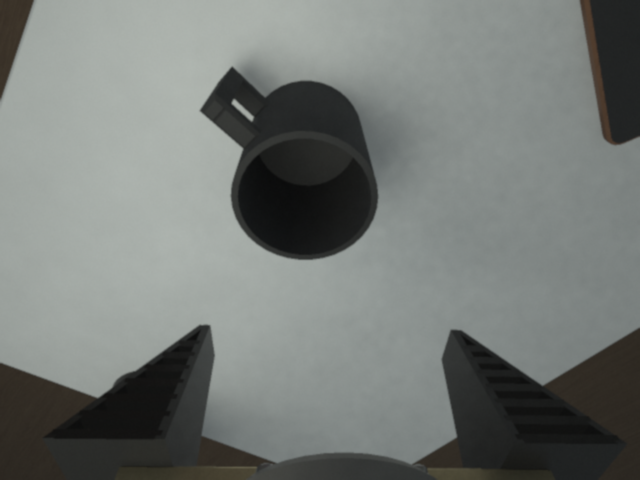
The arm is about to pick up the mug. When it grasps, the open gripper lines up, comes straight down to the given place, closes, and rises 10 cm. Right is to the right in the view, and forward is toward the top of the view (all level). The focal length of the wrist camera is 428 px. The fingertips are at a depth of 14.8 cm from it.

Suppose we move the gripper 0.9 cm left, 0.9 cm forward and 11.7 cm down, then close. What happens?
It's held firmly, and lifts cleanly.

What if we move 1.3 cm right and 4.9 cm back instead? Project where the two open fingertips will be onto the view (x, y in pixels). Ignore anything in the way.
(261, 422) and (456, 424)

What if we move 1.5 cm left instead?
(169, 341) and (404, 345)
